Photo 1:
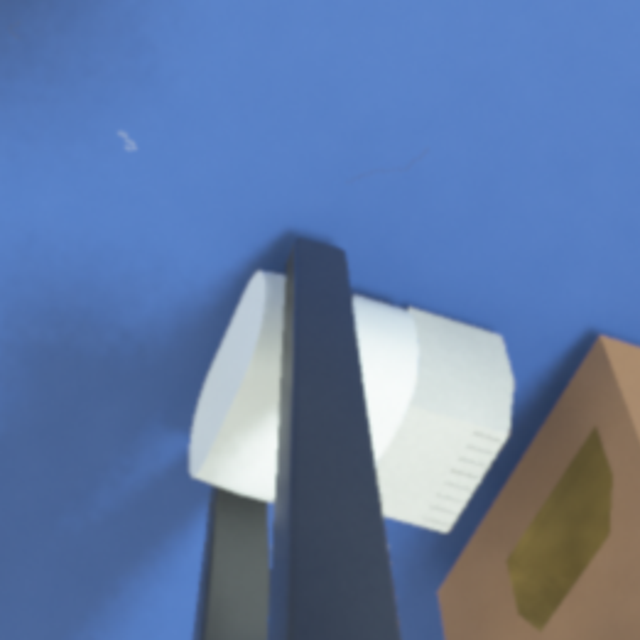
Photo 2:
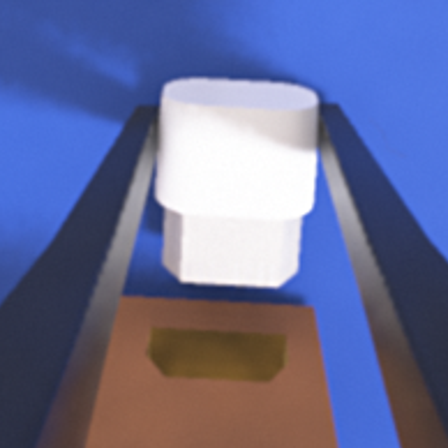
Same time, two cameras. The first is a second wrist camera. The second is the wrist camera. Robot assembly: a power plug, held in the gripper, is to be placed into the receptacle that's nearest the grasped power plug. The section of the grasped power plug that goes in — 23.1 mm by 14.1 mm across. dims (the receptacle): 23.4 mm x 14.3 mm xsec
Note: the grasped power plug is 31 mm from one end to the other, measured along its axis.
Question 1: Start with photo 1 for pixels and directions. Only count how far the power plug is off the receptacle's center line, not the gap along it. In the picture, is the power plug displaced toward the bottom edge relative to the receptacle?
No
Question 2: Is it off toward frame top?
Yes
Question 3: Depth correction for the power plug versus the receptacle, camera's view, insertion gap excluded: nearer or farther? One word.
nearer
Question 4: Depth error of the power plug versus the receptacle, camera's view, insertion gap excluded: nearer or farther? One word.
farther
